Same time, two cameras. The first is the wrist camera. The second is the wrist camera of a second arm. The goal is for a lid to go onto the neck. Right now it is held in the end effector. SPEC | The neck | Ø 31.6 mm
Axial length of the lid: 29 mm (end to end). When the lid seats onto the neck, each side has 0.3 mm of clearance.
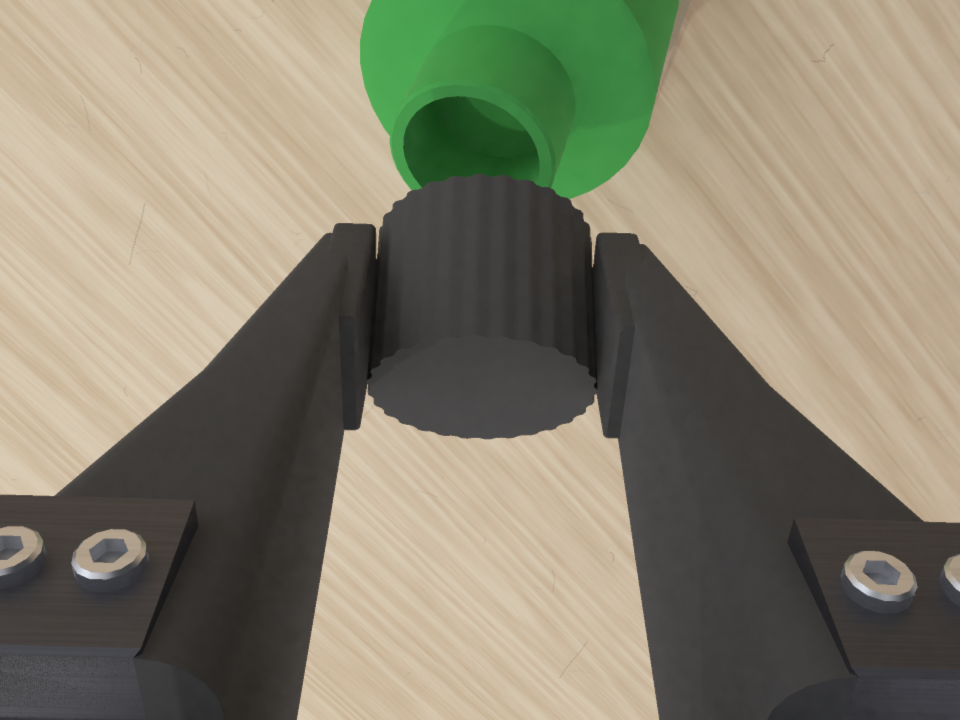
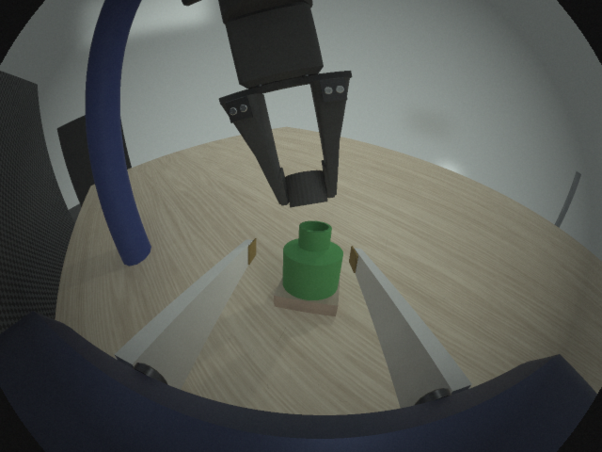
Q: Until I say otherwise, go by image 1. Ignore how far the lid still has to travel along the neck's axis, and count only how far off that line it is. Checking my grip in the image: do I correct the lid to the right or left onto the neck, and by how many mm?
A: Left, 8.0 mm
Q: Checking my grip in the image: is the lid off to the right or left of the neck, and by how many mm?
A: Right, 8.0 mm
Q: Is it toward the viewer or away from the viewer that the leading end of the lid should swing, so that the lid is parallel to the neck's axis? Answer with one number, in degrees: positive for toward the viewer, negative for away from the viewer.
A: -10
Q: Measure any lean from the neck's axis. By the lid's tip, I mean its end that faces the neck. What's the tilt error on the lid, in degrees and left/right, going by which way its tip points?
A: 17° left
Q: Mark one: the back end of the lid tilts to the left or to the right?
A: right
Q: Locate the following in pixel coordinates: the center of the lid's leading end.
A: [485, 241]
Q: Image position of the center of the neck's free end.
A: [470, 158]
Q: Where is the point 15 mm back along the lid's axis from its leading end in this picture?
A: [483, 317]
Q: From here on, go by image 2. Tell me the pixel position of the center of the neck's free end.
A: [315, 225]
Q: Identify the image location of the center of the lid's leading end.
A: [308, 204]
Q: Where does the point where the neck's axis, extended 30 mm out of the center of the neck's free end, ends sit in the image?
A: [318, 195]
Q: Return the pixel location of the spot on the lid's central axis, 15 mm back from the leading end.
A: [306, 188]
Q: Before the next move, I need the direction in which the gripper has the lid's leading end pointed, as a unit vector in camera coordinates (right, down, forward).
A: [0.16, 0.98, 0.10]
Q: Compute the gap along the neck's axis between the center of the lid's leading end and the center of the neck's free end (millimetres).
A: 20.1
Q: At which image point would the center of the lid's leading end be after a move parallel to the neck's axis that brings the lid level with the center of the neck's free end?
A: [307, 224]
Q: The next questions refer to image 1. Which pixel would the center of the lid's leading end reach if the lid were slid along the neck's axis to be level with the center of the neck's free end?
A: [512, 171]
